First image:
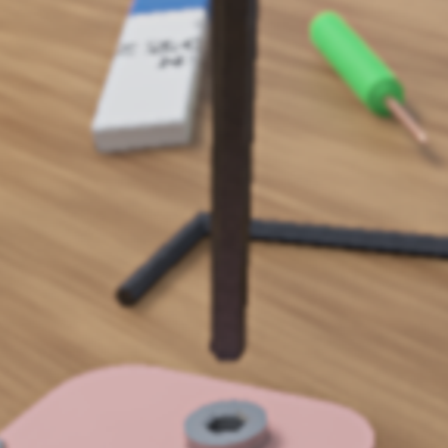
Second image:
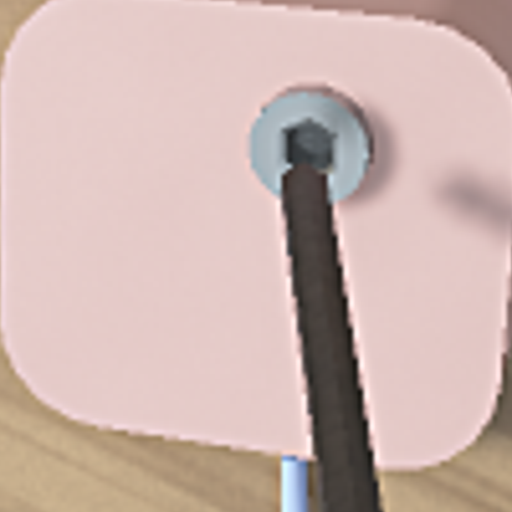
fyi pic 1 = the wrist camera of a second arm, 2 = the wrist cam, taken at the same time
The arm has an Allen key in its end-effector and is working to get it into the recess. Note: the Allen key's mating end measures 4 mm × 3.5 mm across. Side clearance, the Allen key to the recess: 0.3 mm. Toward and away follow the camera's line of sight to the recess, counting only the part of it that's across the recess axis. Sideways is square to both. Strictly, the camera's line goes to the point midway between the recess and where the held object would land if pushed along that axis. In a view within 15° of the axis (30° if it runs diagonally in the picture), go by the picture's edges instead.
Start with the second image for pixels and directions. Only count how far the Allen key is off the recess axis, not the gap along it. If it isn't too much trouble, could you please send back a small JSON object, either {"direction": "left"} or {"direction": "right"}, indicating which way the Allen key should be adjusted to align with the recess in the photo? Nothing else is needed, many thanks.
{"direction": "left"}
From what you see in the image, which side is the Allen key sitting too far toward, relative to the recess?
The right
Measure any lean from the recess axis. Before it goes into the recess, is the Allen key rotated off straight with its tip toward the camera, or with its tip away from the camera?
It's rotated with its tip toward the camera.
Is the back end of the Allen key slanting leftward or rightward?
It slants rightward.
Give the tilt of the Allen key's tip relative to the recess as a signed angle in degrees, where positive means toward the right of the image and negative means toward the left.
-18.4°
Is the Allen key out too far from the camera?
No
